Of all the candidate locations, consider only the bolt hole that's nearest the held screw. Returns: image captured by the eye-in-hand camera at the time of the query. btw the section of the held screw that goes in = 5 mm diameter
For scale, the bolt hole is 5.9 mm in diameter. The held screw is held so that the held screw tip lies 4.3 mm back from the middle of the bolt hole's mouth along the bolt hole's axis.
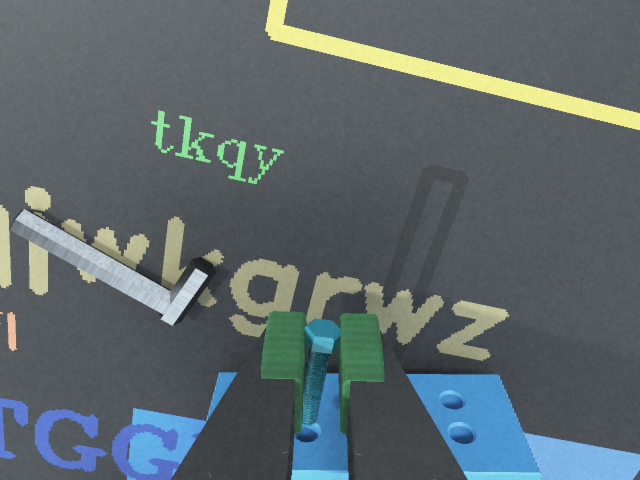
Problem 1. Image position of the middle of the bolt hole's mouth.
(306, 431)

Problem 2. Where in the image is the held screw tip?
(306, 419)

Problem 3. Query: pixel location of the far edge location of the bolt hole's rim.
(306, 422)

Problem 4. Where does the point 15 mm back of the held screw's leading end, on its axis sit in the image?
(315, 372)

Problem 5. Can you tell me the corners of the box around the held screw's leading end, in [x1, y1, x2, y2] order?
[297, 412, 316, 426]

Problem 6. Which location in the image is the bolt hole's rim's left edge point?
(295, 431)

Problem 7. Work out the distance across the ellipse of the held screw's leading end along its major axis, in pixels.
19

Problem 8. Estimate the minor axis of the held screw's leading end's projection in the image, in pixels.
14

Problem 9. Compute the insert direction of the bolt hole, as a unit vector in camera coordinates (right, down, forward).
[0.00, 0.89, 0.46]

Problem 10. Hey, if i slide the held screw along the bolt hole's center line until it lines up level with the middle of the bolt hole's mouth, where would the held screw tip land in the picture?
(307, 432)
